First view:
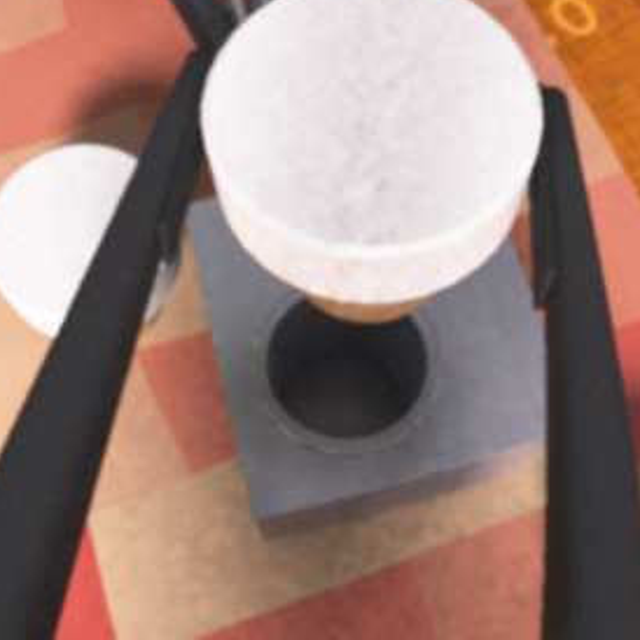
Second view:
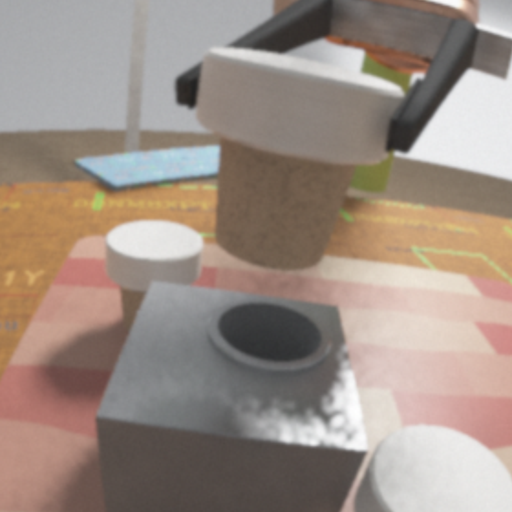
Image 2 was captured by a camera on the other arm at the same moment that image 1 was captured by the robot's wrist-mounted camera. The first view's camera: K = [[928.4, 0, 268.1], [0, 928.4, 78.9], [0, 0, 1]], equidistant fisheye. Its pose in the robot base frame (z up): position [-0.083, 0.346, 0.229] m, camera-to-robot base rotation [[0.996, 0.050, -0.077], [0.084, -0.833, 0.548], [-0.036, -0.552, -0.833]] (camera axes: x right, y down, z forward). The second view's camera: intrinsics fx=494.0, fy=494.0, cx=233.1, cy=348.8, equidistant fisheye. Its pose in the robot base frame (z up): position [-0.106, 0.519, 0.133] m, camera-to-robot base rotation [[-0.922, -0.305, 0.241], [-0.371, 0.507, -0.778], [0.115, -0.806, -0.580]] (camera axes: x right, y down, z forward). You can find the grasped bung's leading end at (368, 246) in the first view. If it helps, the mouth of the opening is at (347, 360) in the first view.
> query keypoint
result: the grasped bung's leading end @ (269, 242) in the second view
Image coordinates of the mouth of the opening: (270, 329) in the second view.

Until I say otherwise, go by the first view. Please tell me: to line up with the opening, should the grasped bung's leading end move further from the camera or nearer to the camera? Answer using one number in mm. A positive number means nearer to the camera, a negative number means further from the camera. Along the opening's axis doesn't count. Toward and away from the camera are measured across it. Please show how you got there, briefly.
The first view: bottom at (368, 246), opening at (347, 360)
The second view: bottom at (269, 242), opening at (270, 329)
Let g be the gap along the axis, d the offset away from the first view's camera, and s the offset to the right in the first view
s ≈ 0.7 mm
In the first view it looks 19.5 mm out along the axis: 0.28 g + 0.96 d - 0.01 s = 19.5
In the second view it looks 21.3 mm out along the axis: 0.84 g - 0.51 d + 0.17 s = 21.3
Solving: g = 31.9 mm, d = 11.0 mm
Answer: 11.0
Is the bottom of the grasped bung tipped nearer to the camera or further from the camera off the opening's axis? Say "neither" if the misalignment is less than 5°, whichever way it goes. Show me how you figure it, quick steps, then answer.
If it were straight, the grasped bung would be seen about 23° from end-on
It's seen about 25° from end-on
Its back end leans 25 - 23 = 2° further from the camera, so its bottom points nearer to the camera
Answer: neither
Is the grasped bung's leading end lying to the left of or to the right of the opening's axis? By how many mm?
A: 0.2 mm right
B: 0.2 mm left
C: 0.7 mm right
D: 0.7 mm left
C
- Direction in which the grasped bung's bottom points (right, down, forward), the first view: [0.08, 0.58, 0.81]
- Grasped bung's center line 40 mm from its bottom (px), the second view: (302, 84)
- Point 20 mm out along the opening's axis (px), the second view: (281, 270)
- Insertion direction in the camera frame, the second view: [-0.12, 0.81, 0.58]
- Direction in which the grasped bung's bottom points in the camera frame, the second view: [-0.15, 0.78, 0.61]
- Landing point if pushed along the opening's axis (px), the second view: (252, 346)
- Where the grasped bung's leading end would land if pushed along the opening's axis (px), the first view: (358, 308)
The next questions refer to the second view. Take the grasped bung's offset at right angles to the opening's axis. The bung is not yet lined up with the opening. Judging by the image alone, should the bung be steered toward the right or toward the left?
Toward the right
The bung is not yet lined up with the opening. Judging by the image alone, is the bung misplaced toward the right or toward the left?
Toward the left
